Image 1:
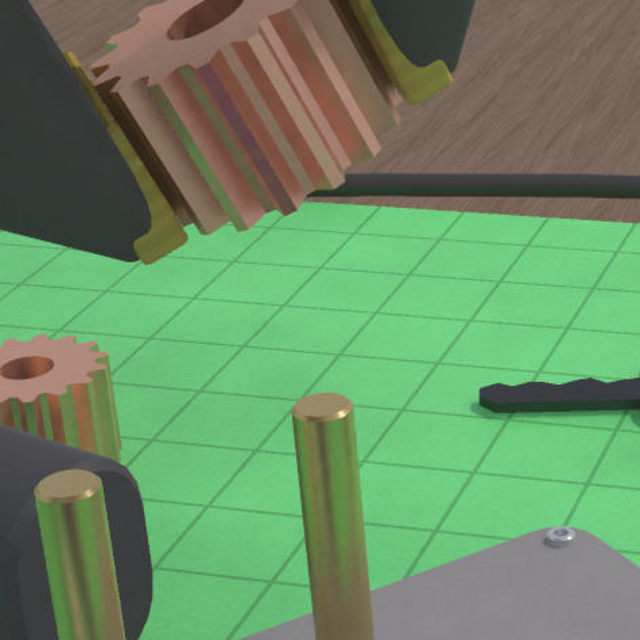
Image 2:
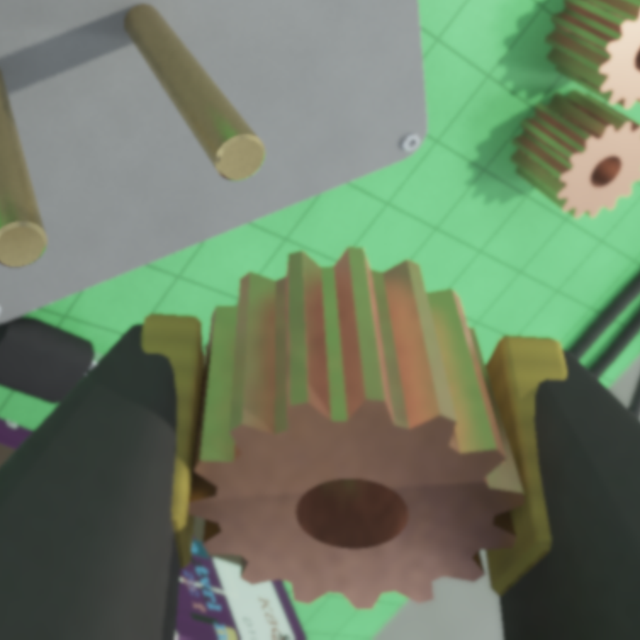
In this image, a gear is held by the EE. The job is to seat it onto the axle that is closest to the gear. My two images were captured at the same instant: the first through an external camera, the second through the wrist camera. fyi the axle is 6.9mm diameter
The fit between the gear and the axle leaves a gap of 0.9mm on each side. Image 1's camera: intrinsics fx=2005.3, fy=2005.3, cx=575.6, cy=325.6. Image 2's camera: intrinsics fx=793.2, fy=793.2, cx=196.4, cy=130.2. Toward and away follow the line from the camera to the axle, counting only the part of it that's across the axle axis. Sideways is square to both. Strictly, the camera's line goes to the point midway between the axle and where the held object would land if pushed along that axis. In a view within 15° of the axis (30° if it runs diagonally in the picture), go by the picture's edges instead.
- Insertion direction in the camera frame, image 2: [-0.31, -0.47, 0.83]
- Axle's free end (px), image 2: (241, 159)
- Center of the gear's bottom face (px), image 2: (337, 352)
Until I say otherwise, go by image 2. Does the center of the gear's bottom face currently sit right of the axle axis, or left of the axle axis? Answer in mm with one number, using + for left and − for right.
3.3
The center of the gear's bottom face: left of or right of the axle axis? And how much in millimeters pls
Left, 3.3 mm
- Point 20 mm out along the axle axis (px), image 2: (309, 253)
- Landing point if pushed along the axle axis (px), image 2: (229, 187)
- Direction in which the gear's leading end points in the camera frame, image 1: [0.40, 0.76, 0.50]
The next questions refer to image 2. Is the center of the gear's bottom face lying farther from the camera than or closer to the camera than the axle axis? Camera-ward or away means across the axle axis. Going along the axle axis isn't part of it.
Farther
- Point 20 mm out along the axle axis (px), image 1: (305, 236)
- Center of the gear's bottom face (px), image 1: (289, 157)
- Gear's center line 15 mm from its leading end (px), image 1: (217, 34)
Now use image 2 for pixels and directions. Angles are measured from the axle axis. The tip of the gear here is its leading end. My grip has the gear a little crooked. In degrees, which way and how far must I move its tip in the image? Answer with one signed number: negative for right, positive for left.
20°
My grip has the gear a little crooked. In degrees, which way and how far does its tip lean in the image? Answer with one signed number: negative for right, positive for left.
-20°
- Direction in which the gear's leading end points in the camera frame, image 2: [0.09, -0.49, 0.86]
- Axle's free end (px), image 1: (322, 404)
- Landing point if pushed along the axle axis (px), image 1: (315, 421)
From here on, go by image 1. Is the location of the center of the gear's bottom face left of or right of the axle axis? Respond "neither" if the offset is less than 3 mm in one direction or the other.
neither
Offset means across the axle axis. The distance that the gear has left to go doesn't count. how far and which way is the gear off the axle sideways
0.8 mm left
